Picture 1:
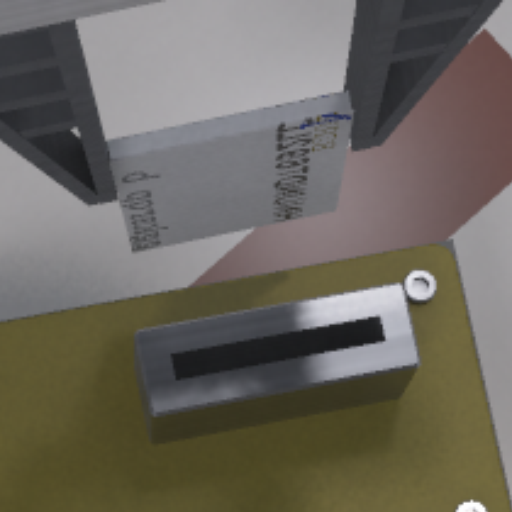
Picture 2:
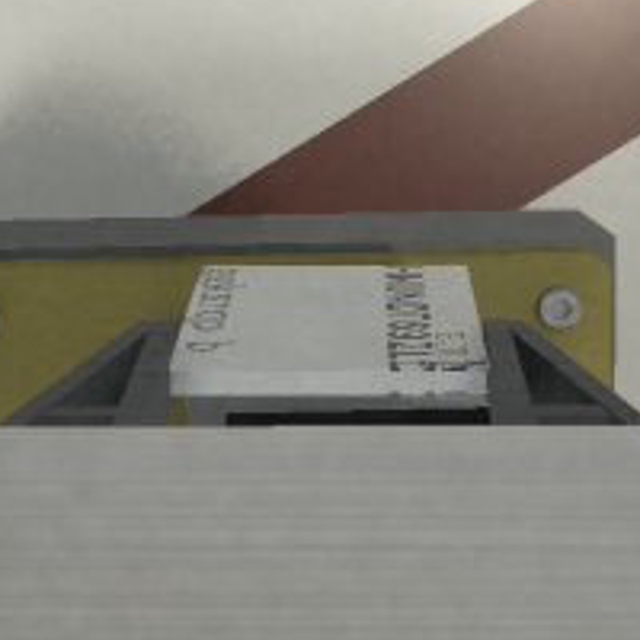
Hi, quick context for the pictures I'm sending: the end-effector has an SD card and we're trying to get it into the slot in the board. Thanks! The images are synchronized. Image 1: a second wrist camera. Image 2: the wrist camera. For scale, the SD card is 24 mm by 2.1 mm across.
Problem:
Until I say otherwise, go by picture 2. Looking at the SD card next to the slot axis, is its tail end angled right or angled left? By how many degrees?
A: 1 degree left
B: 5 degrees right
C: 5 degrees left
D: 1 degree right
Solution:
C

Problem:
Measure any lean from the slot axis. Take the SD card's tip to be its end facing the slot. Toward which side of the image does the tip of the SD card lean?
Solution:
Right

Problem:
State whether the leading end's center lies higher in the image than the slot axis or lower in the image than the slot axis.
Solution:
Higher

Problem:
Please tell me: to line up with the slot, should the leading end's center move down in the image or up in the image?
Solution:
Down

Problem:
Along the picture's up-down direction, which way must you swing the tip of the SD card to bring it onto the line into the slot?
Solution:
Downward

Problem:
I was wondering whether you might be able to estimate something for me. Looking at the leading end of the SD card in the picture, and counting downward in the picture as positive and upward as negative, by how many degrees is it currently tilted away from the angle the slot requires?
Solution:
-4°

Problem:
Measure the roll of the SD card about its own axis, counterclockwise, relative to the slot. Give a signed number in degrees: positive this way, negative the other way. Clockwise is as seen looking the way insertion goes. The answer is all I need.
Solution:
0
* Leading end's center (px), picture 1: x=232, y=223
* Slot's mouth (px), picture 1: x=278, y=347
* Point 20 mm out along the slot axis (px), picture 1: x=295, y=289
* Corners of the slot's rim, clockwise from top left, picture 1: x=170, y=354, x=380, y=315, x=385, y=341, x=176, y=380
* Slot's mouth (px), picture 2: x=361, y=426
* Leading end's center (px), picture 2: x=334, y=276
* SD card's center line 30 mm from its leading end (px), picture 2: x=329, y=374
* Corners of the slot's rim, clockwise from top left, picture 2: x=226, y=413, x=494, y=406, x=494, y=439, x=226, y=447
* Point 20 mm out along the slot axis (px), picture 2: x=381, y=487
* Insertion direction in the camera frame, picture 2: [-0.06, -0.12, 0.99]
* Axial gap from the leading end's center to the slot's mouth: 2.3 mm
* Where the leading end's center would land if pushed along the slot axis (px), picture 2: x=332, y=272
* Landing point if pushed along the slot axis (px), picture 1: x=231, y=231
